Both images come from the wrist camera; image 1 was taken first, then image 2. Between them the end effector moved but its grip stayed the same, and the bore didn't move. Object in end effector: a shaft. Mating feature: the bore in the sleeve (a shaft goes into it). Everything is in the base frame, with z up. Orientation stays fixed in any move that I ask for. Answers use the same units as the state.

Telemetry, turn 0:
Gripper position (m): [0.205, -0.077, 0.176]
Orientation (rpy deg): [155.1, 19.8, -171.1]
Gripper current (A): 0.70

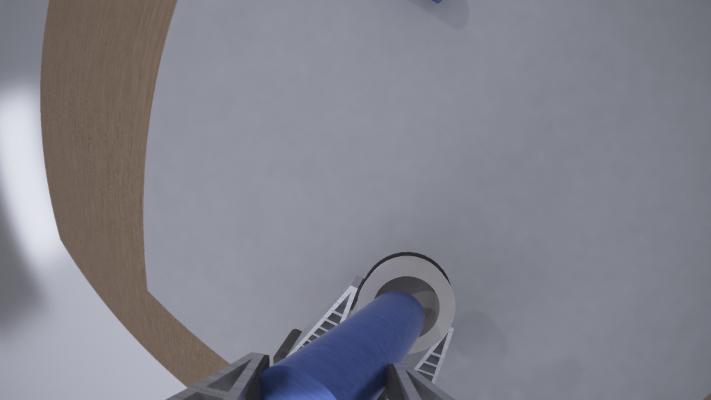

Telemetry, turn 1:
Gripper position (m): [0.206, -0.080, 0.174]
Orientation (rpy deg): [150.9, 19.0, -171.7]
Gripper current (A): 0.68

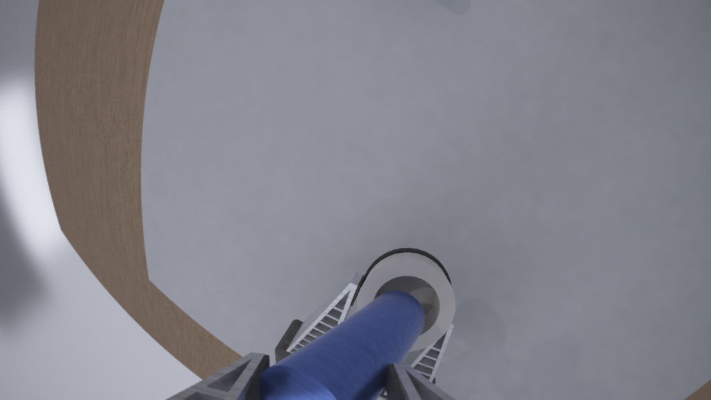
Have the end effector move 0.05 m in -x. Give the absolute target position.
[0.156, -0.080, 0.174]
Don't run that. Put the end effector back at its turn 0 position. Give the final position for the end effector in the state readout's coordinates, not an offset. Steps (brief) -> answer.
Now at [0.206, -0.080, 0.174]
Move by [-0.001, 0.003, 0.002]
x: 0.206 - 0.001 = 0.205
y: -0.080 + 0.003 = -0.077
z: 0.174 + 0.002 = 0.176
Answer: [0.205, -0.077, 0.176]
